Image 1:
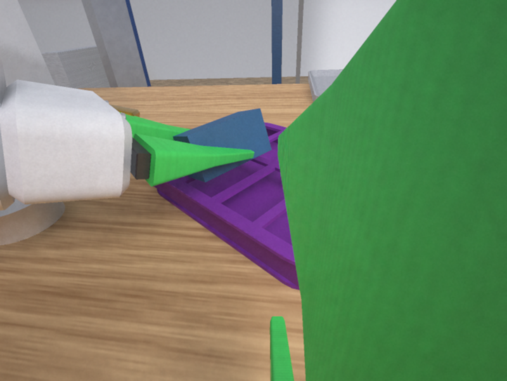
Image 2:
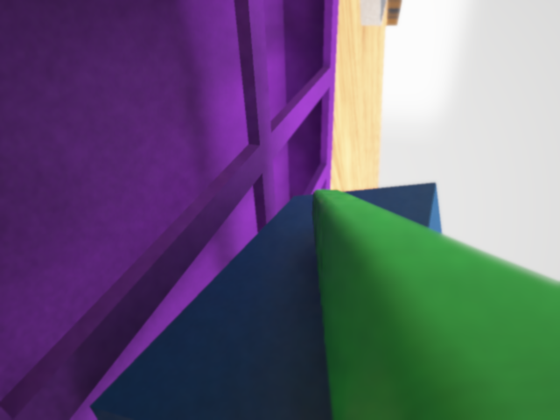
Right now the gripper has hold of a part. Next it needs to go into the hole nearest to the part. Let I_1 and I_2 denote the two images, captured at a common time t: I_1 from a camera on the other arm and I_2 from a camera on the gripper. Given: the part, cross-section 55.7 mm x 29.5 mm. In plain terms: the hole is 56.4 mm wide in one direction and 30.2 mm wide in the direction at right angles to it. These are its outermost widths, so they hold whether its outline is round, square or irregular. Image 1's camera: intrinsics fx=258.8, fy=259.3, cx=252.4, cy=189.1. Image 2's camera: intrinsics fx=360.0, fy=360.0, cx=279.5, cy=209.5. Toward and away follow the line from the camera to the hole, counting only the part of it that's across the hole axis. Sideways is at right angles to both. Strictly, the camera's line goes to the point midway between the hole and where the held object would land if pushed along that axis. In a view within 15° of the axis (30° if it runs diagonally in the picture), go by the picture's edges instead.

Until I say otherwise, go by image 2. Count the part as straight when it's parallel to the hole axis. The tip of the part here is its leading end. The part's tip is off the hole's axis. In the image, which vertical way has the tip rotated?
Down

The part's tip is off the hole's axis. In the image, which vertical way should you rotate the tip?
Up

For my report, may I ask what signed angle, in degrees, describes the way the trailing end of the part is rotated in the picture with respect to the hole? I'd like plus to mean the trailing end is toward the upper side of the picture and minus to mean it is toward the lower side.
+8°

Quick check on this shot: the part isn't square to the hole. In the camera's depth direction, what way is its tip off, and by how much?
Away from the camera, 16°

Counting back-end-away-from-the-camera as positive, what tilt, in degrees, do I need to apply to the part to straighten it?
16 degrees

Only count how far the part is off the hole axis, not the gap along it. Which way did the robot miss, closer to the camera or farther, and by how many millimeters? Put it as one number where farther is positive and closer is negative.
+2.3 mm

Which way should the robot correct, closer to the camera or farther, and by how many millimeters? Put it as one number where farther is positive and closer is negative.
-2.3 mm

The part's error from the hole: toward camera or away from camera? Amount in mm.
Away from camera, 2.3 mm.

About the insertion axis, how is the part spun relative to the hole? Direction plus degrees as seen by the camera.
CW 9°

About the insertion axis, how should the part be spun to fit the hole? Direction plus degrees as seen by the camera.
CCW 9°
